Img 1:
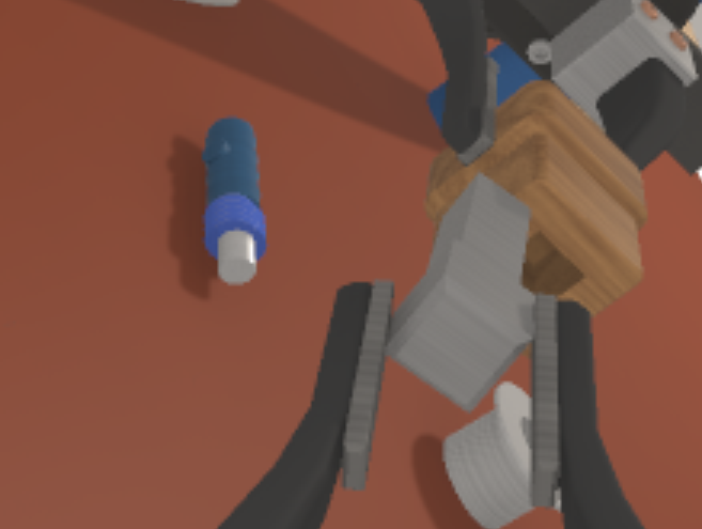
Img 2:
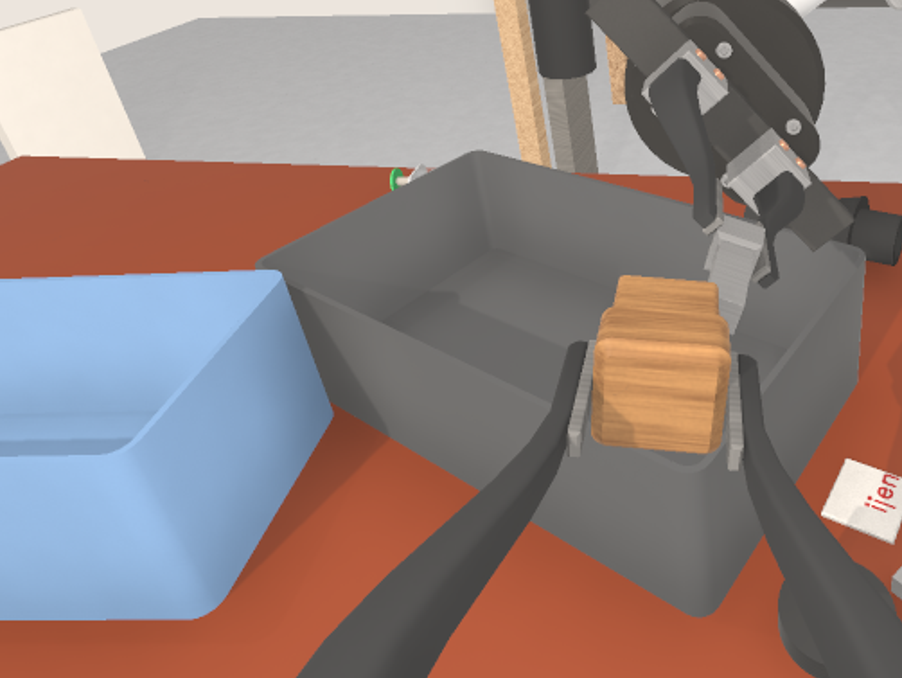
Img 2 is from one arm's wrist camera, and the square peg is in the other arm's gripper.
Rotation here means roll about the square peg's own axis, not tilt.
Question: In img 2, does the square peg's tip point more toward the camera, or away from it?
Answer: toward

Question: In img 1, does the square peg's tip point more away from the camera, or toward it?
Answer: away

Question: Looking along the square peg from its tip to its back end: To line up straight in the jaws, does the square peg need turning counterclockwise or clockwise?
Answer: clockwise
